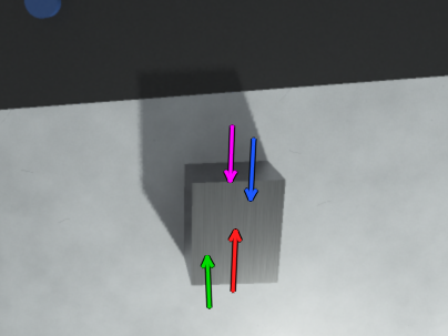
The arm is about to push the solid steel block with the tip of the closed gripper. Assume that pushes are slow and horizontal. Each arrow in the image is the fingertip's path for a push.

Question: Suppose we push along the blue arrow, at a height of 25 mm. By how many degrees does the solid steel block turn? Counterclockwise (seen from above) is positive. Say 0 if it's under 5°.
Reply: -7
